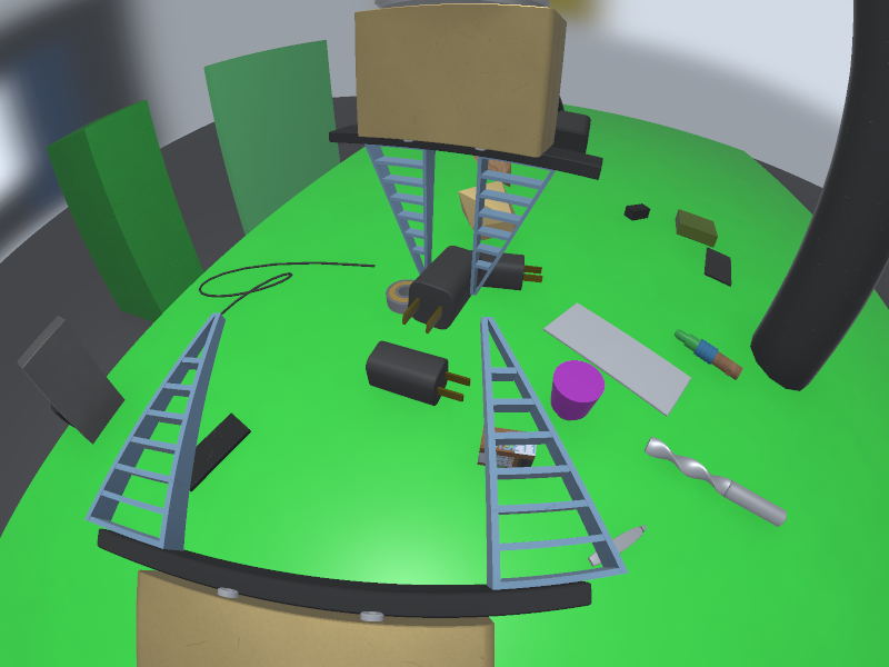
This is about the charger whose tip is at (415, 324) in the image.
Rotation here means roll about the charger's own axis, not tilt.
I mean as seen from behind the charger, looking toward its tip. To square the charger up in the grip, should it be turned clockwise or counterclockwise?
Clockwise
